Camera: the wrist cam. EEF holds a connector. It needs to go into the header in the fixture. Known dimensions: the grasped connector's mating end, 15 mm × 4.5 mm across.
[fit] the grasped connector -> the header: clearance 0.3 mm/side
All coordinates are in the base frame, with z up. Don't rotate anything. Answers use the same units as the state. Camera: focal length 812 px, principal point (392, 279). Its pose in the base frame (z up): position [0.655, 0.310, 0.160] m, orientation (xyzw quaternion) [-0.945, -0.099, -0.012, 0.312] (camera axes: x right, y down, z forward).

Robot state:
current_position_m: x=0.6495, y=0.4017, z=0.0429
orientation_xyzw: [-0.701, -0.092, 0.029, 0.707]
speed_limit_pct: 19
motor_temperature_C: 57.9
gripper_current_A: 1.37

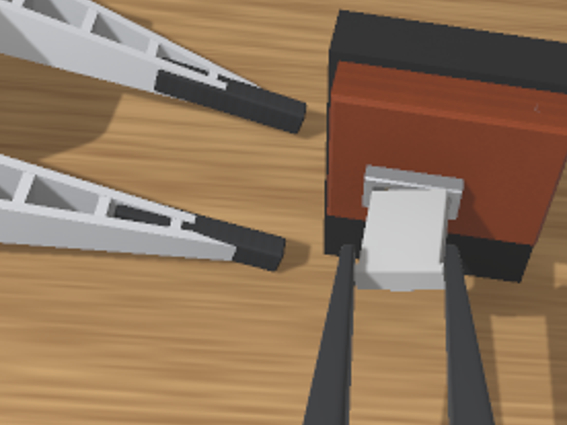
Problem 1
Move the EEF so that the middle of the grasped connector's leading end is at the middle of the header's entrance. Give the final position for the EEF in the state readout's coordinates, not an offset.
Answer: x=0.6496, y=0.4024, z=0.0411
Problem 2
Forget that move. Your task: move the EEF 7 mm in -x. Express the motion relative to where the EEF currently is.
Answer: x=-0.0070, y=0.0000, z=0.0000
